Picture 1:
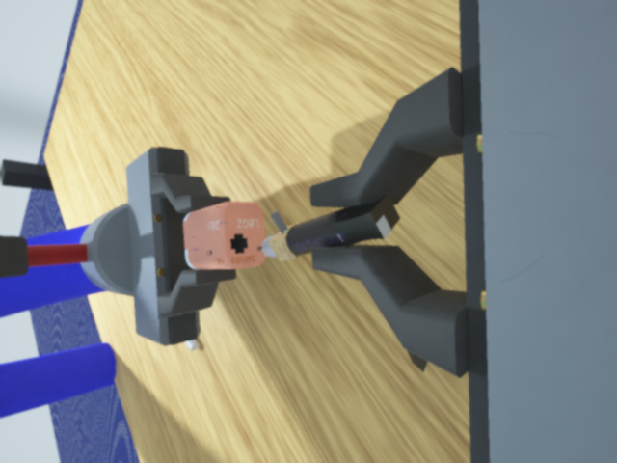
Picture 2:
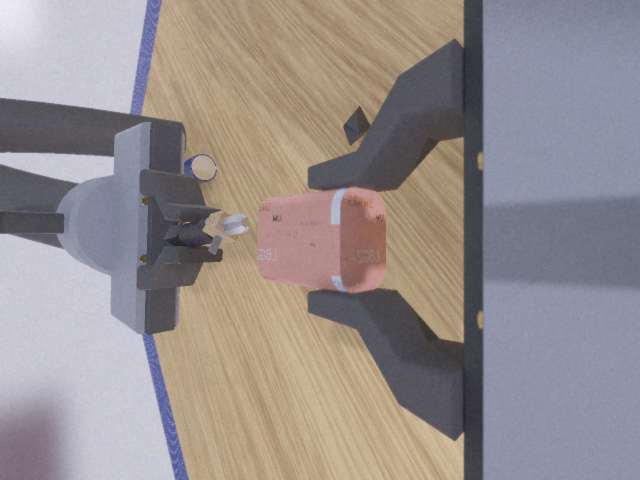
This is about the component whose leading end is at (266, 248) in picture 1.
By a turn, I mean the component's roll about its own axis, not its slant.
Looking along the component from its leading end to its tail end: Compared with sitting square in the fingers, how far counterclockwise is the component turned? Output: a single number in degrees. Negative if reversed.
-30
